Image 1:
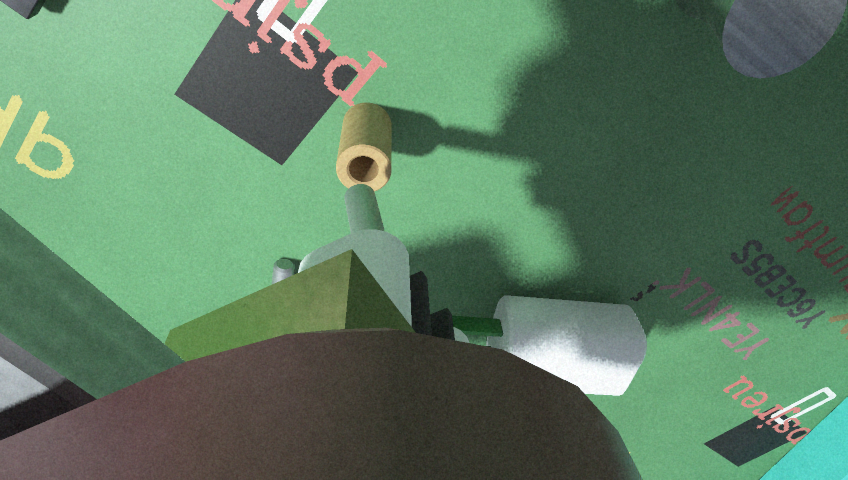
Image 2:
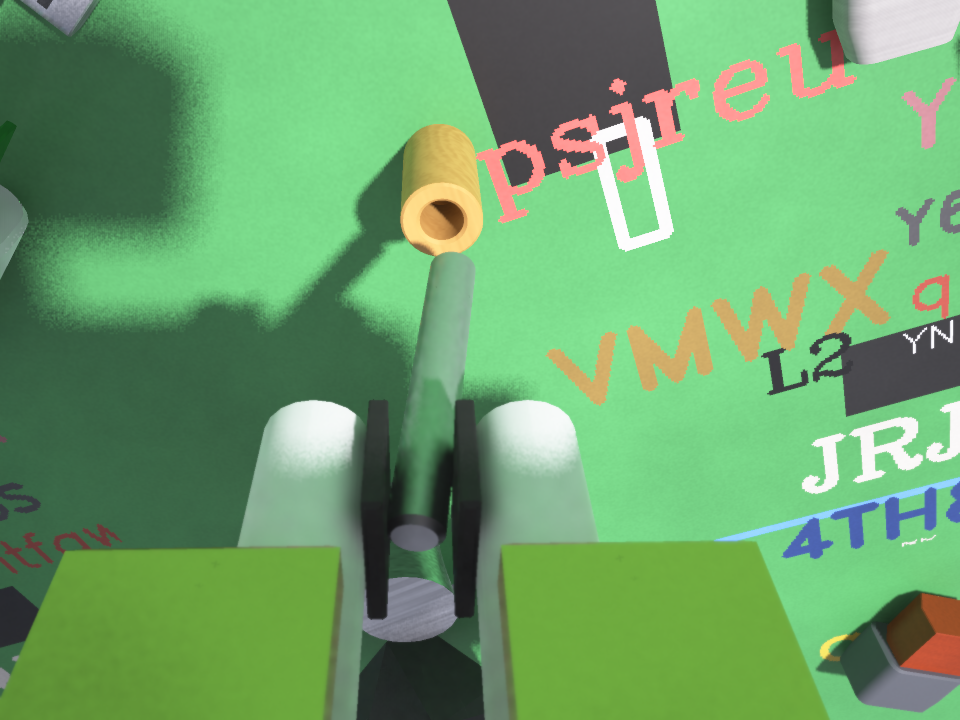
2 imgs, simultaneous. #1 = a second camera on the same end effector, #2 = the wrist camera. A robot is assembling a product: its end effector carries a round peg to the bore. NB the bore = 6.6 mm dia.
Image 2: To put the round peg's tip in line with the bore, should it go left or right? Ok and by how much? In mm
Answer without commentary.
left, 1.3 mm
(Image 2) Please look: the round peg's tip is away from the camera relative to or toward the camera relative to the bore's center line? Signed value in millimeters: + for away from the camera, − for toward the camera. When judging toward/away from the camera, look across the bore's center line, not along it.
0.4
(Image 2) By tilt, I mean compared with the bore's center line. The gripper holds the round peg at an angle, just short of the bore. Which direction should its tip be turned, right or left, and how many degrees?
Left, 7.0 degrees
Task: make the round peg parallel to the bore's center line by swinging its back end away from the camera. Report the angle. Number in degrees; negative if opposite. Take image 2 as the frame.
-7.1
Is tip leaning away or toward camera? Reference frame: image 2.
toward
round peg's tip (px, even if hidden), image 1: (359, 194)
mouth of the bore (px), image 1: (363, 170)
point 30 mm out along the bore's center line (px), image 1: (357, 253)
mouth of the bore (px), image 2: (442, 222)
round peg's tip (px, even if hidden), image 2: (453, 266)
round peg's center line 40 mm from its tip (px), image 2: (418, 507)
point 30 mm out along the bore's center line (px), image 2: (446, 340)
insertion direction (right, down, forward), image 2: [-0.05, -0.61, 0.79]
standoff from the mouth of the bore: 12.3 mm
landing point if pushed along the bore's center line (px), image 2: (450, 224)
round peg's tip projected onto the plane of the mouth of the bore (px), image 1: (361, 165)
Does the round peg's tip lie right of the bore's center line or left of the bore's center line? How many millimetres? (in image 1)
left, 0.5 mm
